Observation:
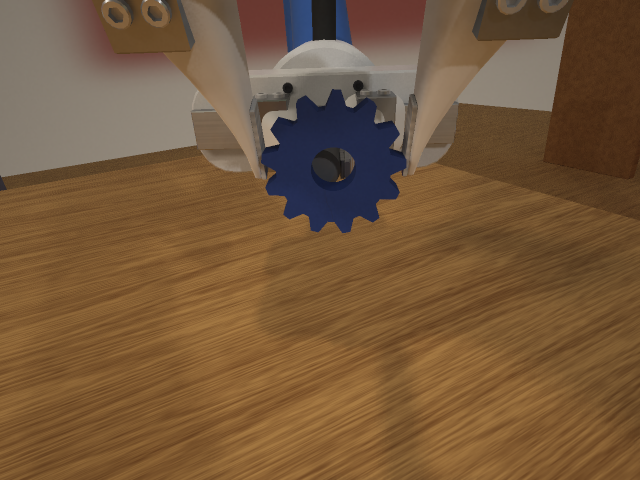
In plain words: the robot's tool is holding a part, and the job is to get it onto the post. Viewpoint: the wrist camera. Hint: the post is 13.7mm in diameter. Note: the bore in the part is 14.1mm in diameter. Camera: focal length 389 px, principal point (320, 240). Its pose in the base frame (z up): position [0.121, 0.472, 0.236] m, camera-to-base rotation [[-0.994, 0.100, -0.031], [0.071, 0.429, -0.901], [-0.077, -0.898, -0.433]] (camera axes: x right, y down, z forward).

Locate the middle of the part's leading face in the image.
(333, 161)
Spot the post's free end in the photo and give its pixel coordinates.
(320, 171)
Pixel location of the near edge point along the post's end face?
(320, 157)
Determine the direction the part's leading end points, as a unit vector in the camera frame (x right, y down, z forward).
[0.03, -0.48, 0.88]
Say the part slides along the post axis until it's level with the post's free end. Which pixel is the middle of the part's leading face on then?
(333, 161)
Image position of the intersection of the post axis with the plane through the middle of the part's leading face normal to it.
(320, 171)
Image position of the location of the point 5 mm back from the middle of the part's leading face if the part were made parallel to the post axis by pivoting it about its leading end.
(333, 166)
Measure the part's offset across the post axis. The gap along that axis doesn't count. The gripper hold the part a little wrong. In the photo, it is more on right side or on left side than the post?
Right side
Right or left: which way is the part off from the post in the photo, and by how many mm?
Right, 4.2 mm
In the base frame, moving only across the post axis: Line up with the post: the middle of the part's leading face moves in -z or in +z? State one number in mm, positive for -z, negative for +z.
3.1
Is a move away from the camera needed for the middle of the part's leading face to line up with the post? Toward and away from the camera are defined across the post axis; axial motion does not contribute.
yes
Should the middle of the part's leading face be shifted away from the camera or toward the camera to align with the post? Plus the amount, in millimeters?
away, 3.6 mm
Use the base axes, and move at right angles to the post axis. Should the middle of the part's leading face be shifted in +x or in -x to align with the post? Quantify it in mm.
+x, 4.5 mm
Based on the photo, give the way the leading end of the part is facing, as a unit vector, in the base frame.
[-0.10, -0.99, 0.05]
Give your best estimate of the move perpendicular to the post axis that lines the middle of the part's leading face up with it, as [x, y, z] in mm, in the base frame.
[4.5, -0.6, -3.1]
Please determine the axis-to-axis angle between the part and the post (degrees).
0.3°
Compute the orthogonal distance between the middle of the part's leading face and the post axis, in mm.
5.5 mm
